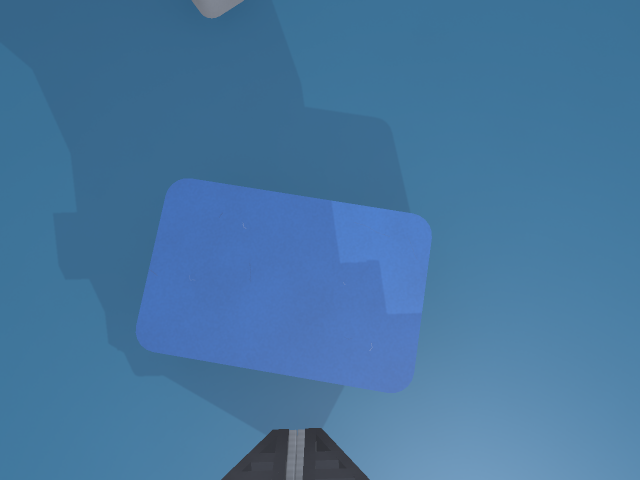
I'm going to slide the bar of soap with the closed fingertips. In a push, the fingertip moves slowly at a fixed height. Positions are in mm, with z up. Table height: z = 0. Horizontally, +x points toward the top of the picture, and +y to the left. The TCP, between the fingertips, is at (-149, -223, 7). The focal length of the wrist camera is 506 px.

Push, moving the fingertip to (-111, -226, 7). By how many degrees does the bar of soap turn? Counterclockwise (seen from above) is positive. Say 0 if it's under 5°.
15

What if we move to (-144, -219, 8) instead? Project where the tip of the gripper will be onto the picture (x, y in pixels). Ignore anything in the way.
(283, 428)
